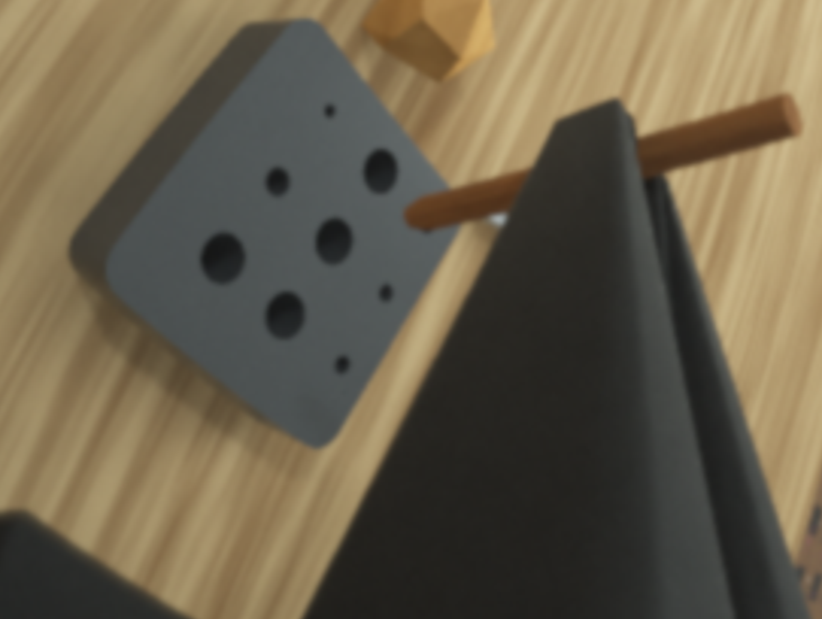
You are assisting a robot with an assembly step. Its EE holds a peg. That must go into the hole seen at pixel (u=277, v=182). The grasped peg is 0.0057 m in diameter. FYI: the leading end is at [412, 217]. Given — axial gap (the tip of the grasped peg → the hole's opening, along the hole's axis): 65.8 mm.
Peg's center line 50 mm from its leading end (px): [692, 143]
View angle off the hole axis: 34°
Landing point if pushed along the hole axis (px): [206, 180]
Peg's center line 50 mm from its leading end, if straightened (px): [688, 252]

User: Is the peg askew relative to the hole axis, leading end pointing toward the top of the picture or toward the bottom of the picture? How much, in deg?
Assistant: Down, 16°

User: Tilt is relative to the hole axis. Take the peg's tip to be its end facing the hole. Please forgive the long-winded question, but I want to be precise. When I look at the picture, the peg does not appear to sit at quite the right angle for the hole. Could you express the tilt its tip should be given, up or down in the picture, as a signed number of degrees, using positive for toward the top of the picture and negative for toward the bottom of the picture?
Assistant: +16°

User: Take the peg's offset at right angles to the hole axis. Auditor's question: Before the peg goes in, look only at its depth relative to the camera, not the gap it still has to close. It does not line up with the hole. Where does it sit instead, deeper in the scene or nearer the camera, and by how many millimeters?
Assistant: Nearer the camera, 19 mm

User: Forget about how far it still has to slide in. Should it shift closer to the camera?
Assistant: No

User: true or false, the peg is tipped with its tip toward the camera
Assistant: true

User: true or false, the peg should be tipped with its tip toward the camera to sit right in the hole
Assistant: false
